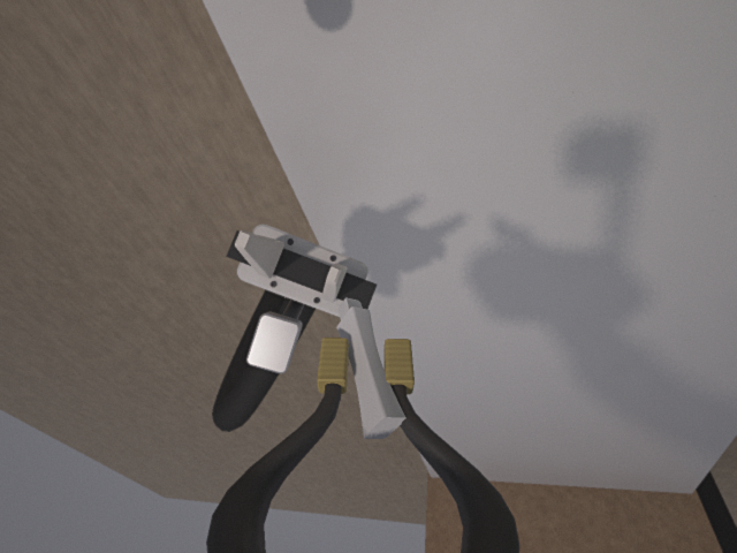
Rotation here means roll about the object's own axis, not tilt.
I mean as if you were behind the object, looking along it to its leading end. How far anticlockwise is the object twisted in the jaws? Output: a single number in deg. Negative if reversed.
-30
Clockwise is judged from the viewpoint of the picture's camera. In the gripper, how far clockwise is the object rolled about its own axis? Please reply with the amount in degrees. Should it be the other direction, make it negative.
30
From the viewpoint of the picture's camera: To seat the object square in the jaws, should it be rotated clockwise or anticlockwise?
Anticlockwise
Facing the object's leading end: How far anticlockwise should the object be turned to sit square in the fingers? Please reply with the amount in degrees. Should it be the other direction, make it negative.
-30
